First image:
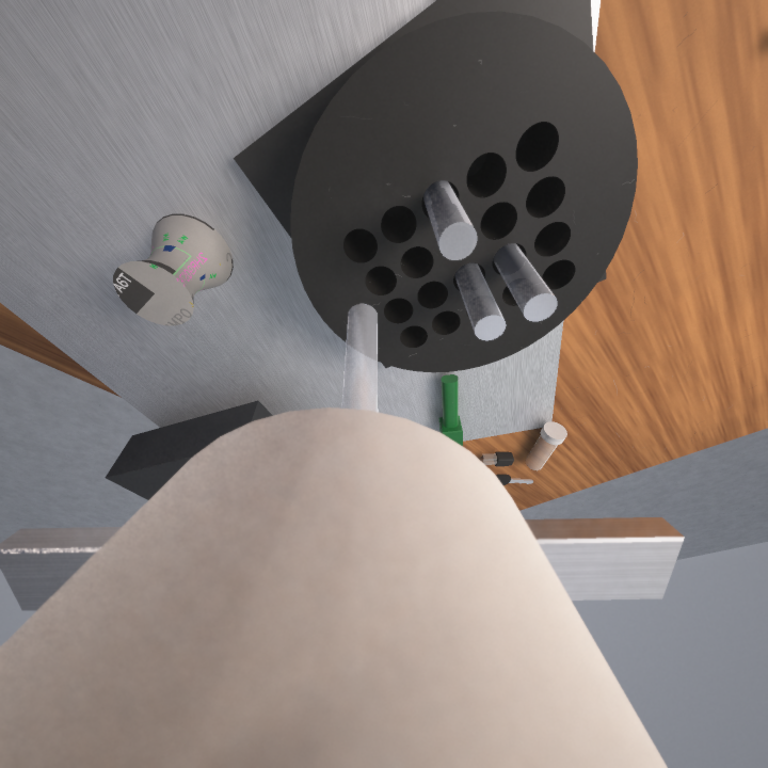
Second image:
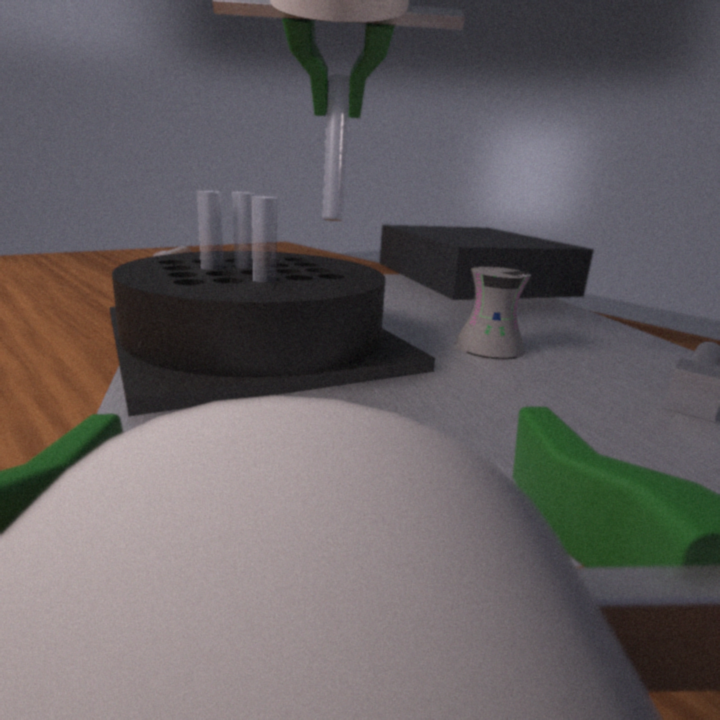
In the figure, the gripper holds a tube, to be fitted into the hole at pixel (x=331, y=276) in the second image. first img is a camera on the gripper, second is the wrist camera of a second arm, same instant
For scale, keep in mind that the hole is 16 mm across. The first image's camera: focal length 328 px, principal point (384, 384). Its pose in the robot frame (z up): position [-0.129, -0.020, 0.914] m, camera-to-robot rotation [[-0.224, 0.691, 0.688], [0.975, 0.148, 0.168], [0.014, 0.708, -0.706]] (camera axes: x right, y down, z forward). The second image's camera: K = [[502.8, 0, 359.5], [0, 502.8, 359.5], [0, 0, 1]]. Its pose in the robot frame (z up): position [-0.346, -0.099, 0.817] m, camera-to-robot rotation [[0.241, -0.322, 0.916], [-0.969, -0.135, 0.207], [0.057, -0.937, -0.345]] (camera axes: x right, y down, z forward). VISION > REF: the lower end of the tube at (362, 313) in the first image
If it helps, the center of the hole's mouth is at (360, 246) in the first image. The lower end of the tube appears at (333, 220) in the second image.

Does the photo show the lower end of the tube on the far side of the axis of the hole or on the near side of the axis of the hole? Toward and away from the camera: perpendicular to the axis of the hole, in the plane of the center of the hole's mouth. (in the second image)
Far side

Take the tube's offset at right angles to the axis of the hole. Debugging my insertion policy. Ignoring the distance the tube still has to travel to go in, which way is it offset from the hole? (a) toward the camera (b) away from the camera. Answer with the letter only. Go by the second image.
b

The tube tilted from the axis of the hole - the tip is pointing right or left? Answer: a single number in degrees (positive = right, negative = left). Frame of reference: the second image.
0

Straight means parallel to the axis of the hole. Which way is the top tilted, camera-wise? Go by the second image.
Away from the camera.
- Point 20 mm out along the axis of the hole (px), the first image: (358, 265)
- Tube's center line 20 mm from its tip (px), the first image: (361, 348)
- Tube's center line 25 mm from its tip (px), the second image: (335, 176)
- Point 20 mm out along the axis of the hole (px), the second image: (332, 241)
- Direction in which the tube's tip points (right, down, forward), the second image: [-0.06, 0.98, 0.18]
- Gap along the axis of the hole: 30.5 mm
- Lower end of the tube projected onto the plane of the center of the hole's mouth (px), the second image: (331, 271)
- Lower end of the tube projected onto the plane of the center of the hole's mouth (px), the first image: (364, 280)

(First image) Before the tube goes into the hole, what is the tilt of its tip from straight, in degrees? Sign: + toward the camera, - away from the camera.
+10°

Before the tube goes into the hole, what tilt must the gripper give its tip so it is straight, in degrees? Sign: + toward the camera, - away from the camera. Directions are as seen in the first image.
-10°
